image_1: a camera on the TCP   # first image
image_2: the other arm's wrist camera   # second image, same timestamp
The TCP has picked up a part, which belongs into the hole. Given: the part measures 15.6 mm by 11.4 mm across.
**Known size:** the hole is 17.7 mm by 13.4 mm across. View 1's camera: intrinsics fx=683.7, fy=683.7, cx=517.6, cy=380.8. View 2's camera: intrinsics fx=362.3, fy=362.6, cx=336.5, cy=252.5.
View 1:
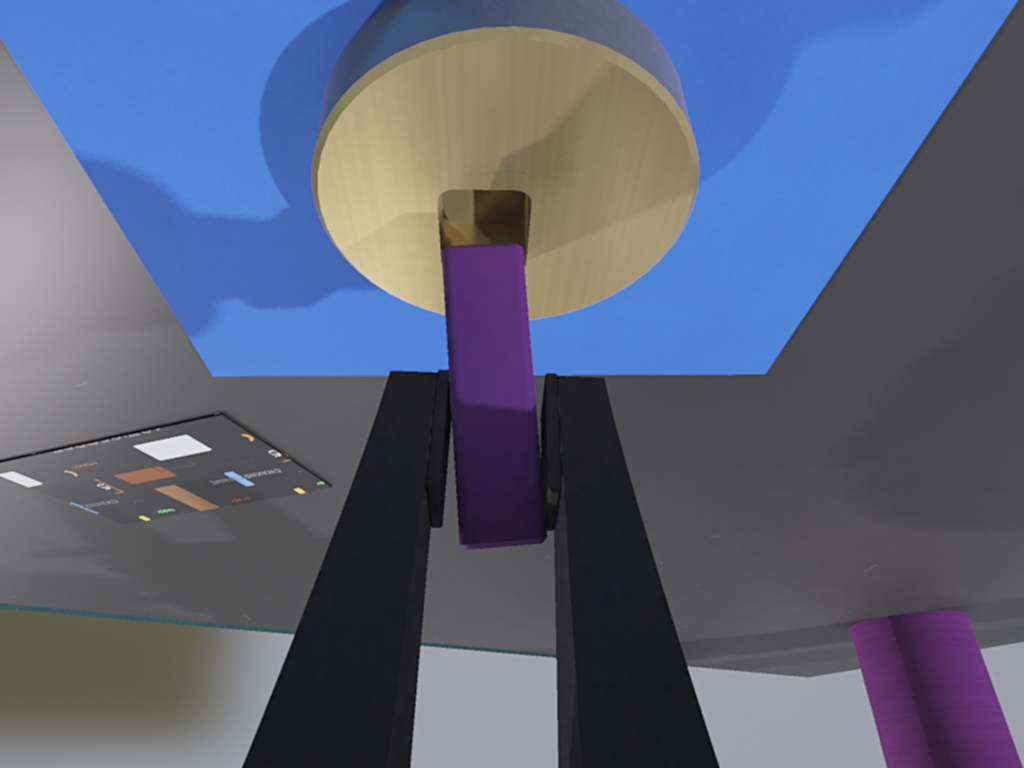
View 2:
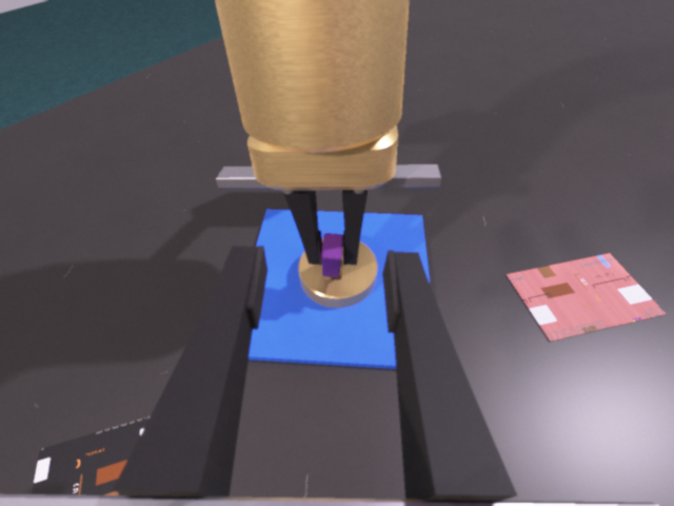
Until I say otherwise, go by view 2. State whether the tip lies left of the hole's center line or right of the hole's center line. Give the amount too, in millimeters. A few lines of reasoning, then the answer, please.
Tip at [331, 266], hole at [332, 269]
Gap along the axis ≈ 4.6 mm
Pushed straight in, it lands at [331, 270]
Its miss has a component of 0.9 px left
Scale that way ≈ 1.46 px/mm
Offset = 0.9 / 1.46 = 0.6 mm
So: 0.6 mm left
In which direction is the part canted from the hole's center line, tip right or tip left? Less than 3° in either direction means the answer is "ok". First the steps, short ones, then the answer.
Tip at [331, 266]
30 mm back along its center line: [332, 251]
If it were straight, that would be at [330, 236]
The difference has a component of 1.2 px right
At about 1.66 px/mm, that's 1.2 / 1.66 = 0.7 mm
Its tail end leans asin(0.7 / 30) = 1° that way, so its tip points left
So: ok
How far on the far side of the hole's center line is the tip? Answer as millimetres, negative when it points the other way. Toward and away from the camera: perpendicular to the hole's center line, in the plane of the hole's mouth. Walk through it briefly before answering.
View 2: tip at [331, 266], hole at [332, 269]
View 1: tip at [481, 262], hole at [484, 234]
Let g be the gap along the axis, d the offset away from view 2's camera, and s the offset to the right in view 2
s ≈ -0.6 mm
In view 2 it looks 2.1 mm out along the axis: 0.61 g + 0.8 d = 2.1
In view 1 it looks 4.0 mm out along the axis: 0.73 g - 0.68 d - 0.07 s = 4.0
Solving: g = 4.6 mm, d = -0.9 mm
So: -0.9
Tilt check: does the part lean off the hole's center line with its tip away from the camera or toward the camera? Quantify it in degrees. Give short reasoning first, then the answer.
Tip at [331, 266]
30 mm back along its center line: [332, 251]
If it were straight, that would be at [330, 236]
The difference has a component of 13.6 px toward the camera
At about 1.25 px/mm, that's 13.6 / 1.25 = 10.9 mm
Its tail end leans asin(10.9 / 30) = 21° that way, so its tip points away from the camera
So: 21° away
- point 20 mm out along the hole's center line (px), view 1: [485, 344]
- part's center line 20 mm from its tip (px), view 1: [490, 395]
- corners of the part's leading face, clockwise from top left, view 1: [445, 245], [518, 242], [511, 276], [448, 279]
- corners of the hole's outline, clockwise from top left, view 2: [324, 258], [343, 259], [341, 280], [321, 279]
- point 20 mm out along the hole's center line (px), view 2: [331, 250]
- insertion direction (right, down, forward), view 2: [0.01, 0.64, 0.77]
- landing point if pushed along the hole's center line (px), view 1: [481, 238]
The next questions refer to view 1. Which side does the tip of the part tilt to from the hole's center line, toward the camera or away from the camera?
toward
